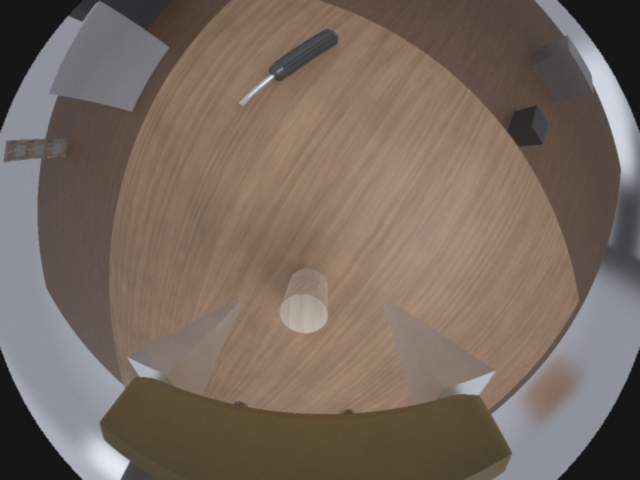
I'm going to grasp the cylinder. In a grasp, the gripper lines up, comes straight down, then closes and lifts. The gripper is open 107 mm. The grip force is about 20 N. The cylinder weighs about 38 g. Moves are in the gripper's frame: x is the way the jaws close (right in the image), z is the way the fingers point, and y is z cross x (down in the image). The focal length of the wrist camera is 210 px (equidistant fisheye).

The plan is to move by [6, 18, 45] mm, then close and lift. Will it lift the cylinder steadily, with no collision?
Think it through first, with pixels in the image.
Open fingertips: [265, 294] and [375, 294]
Their height above the table: 20 mm
Way in: clear.
The fingers overlap it by 33 mm from their tips.
Width at the pads: 39 mm
Once gripped, the pads press on it head-on.
Weight: about 38 g
Center of mass: [306, 298], 1 mm horizontally from the middle of where it's gripped
The pads can hold that.
Answer: Yes.

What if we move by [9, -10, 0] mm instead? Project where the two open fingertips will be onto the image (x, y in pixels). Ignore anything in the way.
[251, 291] and [397, 291]

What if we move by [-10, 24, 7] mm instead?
[239, 320] and [366, 324]
